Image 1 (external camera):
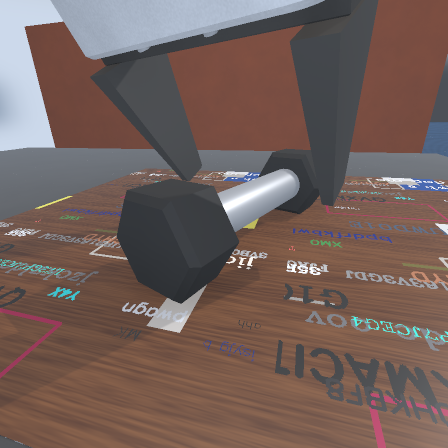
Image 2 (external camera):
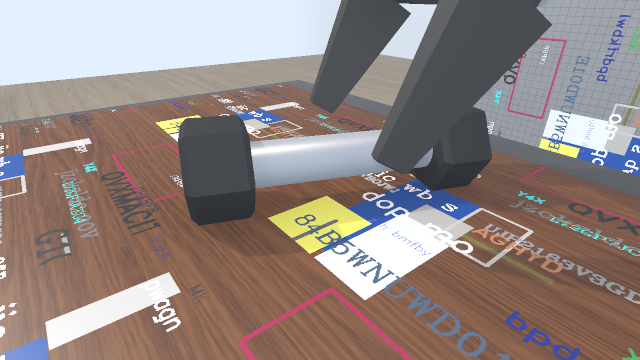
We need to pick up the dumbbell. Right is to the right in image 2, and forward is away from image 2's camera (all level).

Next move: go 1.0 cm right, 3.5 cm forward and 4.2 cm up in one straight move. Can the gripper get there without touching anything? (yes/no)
yes
